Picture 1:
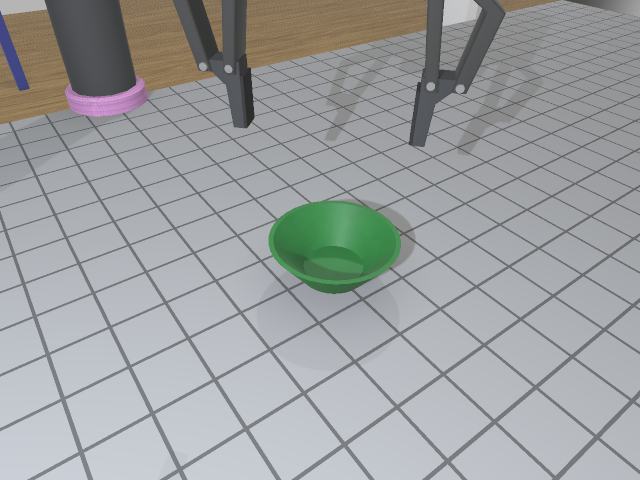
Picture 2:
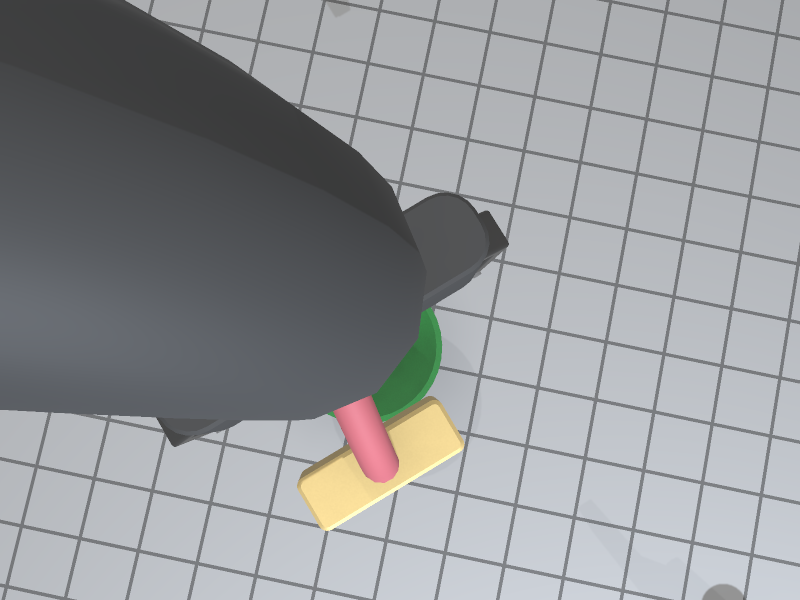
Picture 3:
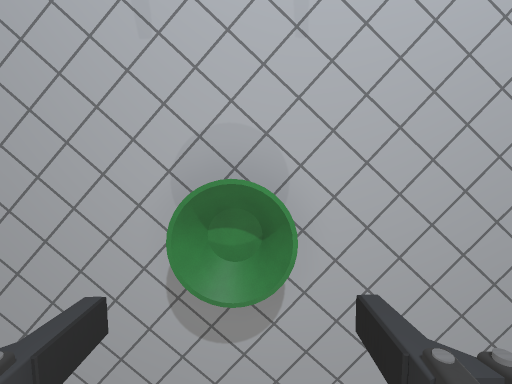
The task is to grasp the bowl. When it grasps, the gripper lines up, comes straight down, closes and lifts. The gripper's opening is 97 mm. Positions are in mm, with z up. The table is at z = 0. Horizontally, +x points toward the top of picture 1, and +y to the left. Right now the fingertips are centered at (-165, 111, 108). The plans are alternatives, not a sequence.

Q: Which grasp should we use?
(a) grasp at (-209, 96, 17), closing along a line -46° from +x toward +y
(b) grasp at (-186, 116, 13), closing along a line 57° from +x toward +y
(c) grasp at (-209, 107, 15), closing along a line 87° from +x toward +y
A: (b)

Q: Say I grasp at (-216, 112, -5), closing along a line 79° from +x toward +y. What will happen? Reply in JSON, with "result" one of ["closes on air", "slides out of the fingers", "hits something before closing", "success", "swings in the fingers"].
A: {"result": "hits something before closing"}

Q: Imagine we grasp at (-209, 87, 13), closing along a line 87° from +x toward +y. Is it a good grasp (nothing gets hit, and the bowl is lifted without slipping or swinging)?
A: No.

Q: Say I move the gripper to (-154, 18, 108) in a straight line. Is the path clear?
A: Yes.

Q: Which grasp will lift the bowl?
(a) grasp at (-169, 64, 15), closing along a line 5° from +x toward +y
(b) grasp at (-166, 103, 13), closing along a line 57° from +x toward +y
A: (b)

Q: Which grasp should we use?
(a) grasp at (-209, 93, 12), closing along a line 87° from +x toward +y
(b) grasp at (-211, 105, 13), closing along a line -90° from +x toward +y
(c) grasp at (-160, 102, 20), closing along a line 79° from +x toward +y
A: (c)
